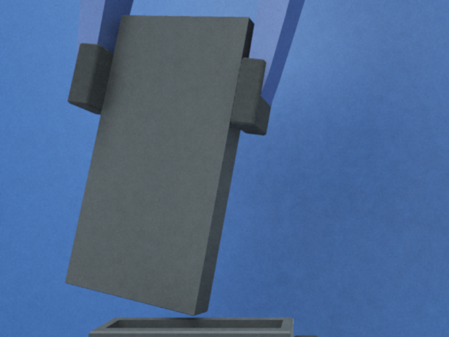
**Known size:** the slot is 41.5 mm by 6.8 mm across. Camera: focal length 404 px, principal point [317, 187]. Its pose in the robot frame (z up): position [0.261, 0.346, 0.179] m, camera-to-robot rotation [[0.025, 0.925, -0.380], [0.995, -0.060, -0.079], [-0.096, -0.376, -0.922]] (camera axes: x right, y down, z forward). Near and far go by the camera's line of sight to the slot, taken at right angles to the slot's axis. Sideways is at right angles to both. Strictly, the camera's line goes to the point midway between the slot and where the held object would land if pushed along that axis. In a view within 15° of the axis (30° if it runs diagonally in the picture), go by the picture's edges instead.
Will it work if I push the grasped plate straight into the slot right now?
Not yet. Swing the grasped plate's back end 9.7 deg to the left, pivoting on its tip. Turn it 15.8 deg anticlockwise, as seen from its back end. Move the grasped plate 15 mm to the right and 16 mm nearer to the camera. Then slide it straight in.

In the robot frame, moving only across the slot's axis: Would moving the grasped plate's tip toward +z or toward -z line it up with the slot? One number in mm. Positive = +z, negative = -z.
7

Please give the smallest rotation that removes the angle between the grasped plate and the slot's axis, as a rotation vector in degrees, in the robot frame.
[3, 4, 8]

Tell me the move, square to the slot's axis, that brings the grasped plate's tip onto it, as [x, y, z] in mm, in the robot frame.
[3.8, 20.5, 7.1]

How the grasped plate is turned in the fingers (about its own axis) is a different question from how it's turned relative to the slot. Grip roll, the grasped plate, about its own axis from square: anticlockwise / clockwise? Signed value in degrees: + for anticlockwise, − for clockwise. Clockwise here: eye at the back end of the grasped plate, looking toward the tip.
-5.9

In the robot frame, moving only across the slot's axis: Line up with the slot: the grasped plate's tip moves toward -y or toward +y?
+y

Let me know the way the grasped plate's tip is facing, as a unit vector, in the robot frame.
[0.94, -0.21, -0.28]

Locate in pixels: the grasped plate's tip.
[134, 297]

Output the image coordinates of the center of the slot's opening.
[197, 323]

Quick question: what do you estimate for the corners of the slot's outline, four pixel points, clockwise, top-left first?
[104, 328], [119, 319], [283, 319], [280, 328]

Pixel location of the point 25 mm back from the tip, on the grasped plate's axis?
[152, 205]

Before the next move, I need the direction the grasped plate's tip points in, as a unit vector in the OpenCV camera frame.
[-0.16, 0.98, -0.08]

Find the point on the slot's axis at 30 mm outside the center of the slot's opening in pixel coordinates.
[198, 200]

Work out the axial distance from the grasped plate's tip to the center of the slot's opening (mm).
4

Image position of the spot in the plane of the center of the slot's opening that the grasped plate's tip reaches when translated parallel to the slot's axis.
[134, 312]
